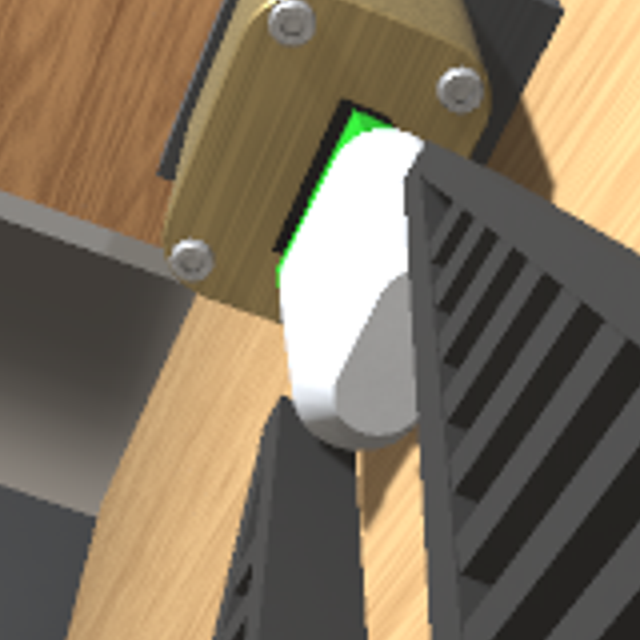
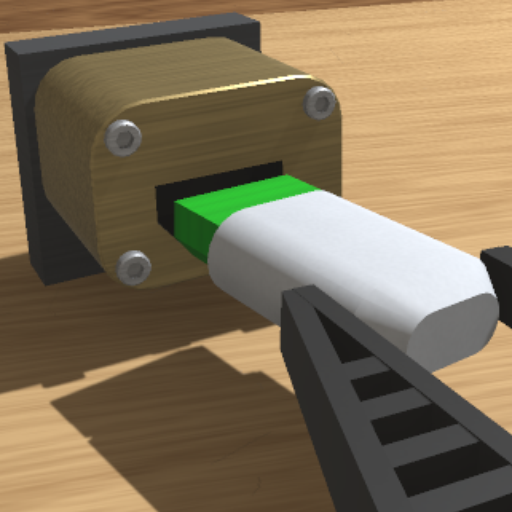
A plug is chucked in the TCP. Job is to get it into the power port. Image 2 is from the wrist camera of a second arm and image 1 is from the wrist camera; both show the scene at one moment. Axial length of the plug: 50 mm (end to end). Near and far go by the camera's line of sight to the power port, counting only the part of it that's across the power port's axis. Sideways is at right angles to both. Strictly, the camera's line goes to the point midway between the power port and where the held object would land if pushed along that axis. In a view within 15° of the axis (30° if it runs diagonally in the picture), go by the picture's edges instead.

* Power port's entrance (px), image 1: [344, 190]
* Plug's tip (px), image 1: [351, 206]
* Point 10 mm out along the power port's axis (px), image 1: [344, 224]
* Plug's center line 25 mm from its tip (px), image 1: [372, 267]
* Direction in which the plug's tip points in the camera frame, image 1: [-0.10, -0.37, 0.92]
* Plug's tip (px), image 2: [231, 215]
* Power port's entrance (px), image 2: [221, 202]
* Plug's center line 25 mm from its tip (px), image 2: [328, 266]
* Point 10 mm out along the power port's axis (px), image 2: [247, 222]
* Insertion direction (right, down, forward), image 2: [-0.43, -0.29, 0.86]
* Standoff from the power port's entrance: 4.0 mm
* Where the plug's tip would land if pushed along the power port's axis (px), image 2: [222, 207]
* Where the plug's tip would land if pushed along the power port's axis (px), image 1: [350, 193]
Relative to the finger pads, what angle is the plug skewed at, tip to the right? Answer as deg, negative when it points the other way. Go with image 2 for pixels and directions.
-10.5
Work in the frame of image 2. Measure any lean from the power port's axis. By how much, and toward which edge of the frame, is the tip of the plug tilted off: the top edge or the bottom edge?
7.1° toward the bottom edge
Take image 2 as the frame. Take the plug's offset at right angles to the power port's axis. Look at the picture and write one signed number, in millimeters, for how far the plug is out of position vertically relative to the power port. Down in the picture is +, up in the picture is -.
+0.7 mm
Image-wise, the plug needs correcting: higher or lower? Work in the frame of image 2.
Higher
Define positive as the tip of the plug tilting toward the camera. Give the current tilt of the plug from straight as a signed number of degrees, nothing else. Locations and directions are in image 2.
7.8
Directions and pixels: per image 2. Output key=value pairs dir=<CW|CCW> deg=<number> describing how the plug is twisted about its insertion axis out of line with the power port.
dir=CW deg=3.4
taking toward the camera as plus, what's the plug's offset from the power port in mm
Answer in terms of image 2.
-0.7 mm
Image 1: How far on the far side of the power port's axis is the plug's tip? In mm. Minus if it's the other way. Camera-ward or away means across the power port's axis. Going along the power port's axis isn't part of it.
0.4
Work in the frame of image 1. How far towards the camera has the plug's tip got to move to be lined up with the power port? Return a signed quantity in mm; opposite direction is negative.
0.4
